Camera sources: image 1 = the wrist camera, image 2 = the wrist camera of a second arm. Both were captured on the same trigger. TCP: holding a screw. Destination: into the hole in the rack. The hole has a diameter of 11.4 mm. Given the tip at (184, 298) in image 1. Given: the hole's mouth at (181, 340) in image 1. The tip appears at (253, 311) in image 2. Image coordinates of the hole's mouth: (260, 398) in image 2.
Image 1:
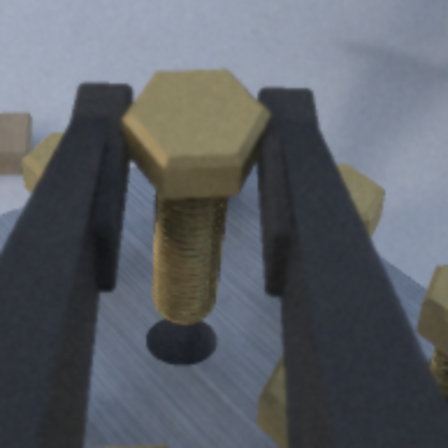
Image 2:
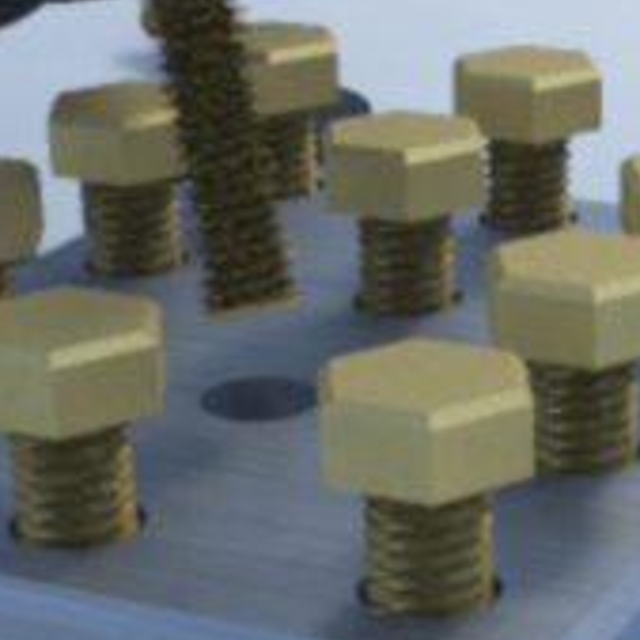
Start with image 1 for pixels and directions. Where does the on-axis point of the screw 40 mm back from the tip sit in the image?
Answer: (196, 129)
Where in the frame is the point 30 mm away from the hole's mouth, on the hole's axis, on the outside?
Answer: (184, 188)
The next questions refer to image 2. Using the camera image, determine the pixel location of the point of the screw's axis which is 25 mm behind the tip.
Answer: (198, 34)
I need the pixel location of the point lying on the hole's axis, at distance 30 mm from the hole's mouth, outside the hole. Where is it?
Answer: (240, 78)
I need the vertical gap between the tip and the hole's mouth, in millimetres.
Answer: 8.7 mm
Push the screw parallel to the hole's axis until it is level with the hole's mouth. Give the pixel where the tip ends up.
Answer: (259, 400)
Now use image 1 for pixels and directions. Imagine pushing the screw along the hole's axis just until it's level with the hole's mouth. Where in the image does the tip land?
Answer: (183, 338)
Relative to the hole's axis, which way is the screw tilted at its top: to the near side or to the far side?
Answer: Near side
